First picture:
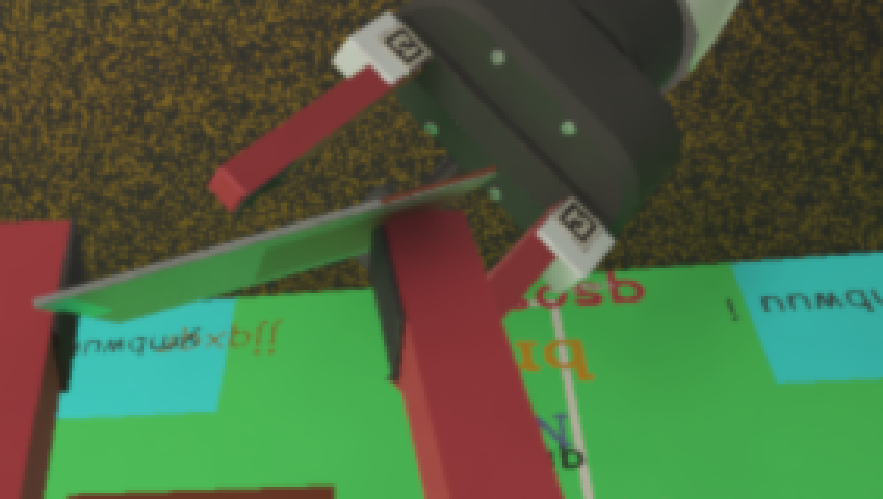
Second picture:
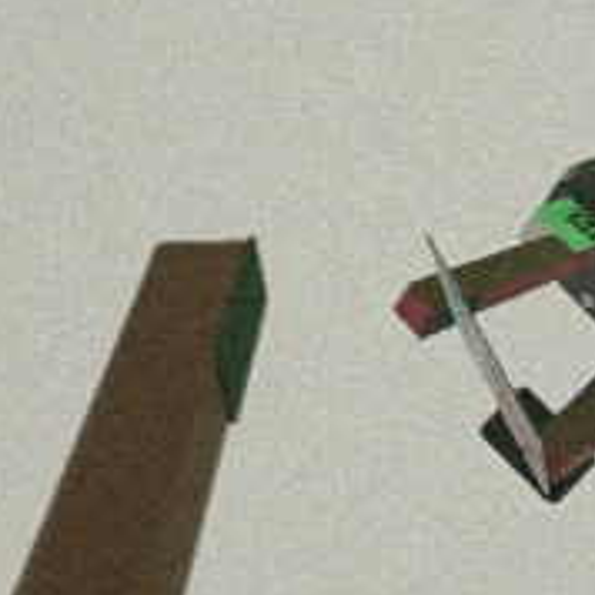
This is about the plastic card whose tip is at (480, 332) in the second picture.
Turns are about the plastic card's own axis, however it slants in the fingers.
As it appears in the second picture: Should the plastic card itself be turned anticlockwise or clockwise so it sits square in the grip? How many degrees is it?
anticlockwise, 15°
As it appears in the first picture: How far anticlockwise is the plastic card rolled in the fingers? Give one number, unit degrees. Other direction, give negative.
15
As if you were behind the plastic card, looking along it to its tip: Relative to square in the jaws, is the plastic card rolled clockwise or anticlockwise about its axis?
anticlockwise
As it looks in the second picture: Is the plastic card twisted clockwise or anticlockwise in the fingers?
clockwise
